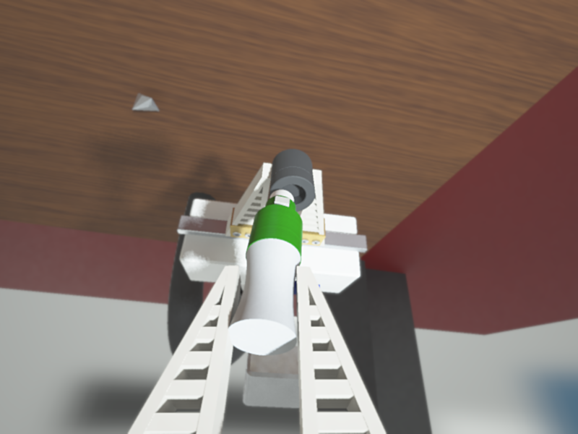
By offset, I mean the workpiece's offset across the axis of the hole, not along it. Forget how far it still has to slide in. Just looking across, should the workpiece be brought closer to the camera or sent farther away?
farther away
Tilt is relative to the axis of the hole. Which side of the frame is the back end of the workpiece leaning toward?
Left
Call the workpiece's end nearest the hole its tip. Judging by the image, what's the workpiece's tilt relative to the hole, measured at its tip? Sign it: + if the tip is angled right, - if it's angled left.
4.2°
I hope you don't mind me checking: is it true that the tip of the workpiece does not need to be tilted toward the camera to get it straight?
No
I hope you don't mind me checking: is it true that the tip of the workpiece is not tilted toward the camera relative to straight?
Yes
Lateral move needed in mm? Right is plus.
4.9 mm
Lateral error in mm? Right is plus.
-4.9 mm
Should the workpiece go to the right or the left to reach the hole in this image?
The right
